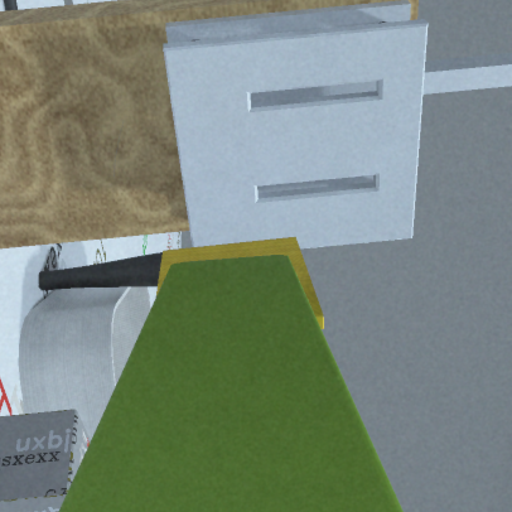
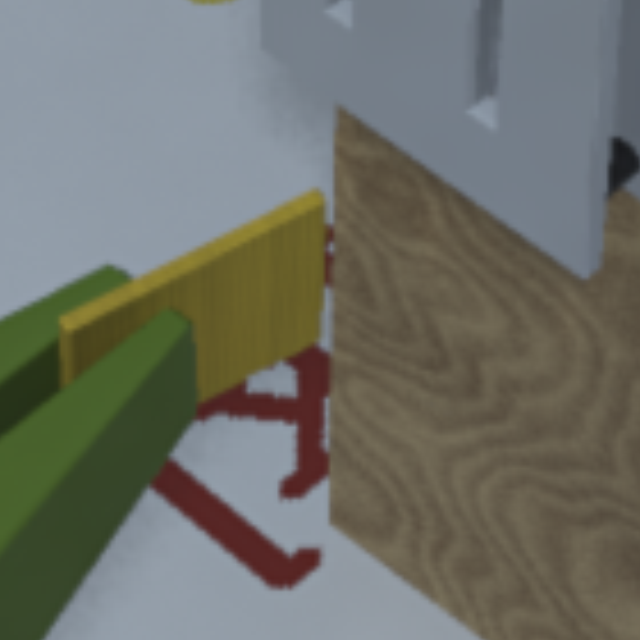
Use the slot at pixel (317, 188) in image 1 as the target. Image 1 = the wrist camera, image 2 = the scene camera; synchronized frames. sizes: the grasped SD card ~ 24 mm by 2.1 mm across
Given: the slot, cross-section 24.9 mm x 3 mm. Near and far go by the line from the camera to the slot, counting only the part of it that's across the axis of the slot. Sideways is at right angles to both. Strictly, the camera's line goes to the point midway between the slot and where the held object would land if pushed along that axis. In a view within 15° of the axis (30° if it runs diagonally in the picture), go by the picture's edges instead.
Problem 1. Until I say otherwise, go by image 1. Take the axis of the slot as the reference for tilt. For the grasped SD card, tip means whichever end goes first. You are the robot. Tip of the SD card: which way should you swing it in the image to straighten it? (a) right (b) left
a

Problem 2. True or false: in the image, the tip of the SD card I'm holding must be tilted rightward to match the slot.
True

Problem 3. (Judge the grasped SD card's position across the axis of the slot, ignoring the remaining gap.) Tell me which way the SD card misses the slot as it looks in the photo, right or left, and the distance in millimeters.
Left, 18.7 millimeters

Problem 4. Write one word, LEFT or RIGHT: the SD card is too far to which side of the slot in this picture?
LEFT

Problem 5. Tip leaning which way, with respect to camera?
Away from the camera.

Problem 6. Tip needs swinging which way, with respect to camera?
Toward the camera.

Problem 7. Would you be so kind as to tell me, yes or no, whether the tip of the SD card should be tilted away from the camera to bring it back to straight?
No

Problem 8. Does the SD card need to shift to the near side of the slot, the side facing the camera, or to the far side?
far

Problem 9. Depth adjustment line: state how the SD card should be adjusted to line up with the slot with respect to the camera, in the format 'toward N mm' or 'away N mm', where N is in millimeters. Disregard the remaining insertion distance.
away 4.4 mm

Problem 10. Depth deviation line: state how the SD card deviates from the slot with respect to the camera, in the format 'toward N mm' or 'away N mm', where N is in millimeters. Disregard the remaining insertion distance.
toward 4.4 mm
